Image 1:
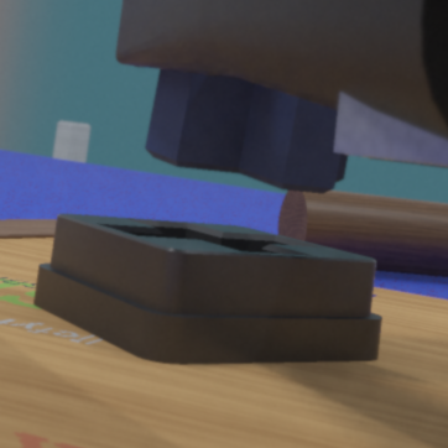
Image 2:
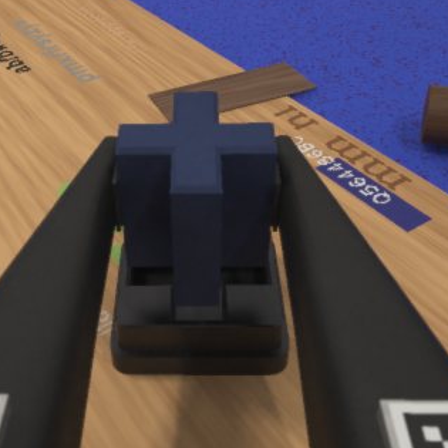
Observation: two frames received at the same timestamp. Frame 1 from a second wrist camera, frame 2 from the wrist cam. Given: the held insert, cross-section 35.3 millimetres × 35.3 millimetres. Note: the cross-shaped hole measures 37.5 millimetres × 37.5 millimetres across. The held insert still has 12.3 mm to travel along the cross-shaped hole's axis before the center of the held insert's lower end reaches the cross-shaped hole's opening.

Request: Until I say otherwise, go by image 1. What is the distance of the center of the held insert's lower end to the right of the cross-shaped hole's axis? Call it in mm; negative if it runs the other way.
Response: 4
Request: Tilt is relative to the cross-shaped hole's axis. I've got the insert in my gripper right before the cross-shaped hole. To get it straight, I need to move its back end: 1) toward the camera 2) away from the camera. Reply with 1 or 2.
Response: 2
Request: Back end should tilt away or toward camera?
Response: away
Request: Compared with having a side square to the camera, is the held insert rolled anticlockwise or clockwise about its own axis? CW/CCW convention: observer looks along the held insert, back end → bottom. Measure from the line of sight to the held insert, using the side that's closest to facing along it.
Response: anticlockwise
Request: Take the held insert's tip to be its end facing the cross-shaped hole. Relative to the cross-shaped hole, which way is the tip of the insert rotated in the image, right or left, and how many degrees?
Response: Left, 4 degrees
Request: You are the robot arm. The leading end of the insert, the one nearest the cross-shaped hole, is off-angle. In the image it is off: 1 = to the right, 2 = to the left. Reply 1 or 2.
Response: 2
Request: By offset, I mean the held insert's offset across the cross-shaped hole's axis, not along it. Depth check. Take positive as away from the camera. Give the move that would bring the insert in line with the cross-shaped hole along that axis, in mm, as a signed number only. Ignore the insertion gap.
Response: +7
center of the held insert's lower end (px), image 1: [245, 171]
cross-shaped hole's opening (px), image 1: [212, 235]
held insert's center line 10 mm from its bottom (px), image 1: [256, 114]
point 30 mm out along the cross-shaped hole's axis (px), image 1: [233, 69]
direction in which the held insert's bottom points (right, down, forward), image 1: [-0.18, 0.98, -0.03]
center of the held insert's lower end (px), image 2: [196, 253]
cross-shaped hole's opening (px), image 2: [198, 266]
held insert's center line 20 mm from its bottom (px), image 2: [196, 197]
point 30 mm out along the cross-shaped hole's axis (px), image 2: [197, 179]
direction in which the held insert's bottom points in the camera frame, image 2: [0.03, 0.77, 0.64]
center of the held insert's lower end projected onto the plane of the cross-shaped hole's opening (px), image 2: [197, 287]
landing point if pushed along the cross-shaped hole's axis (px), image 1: [237, 242]
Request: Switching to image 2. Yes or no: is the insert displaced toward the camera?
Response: Yes
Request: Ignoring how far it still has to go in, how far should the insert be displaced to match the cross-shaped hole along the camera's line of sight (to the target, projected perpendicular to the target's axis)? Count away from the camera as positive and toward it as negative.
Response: +8 mm
